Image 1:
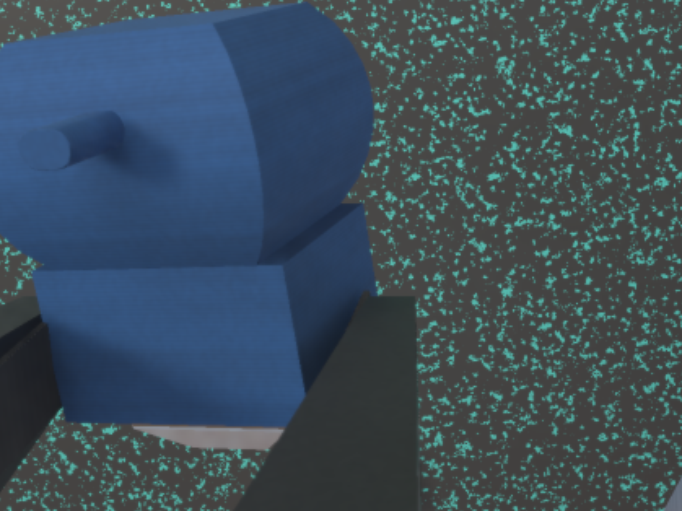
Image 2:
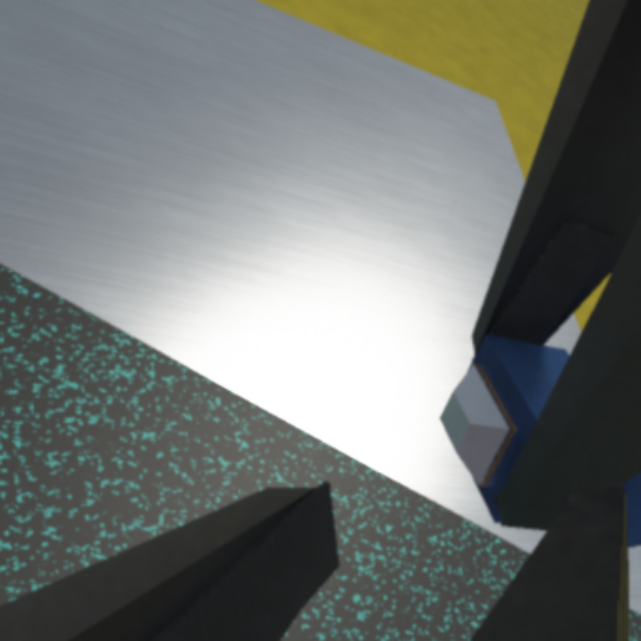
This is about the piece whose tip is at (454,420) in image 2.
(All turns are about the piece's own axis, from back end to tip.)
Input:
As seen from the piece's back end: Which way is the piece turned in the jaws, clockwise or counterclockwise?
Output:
clockwise

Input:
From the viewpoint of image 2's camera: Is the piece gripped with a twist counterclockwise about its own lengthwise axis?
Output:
yes
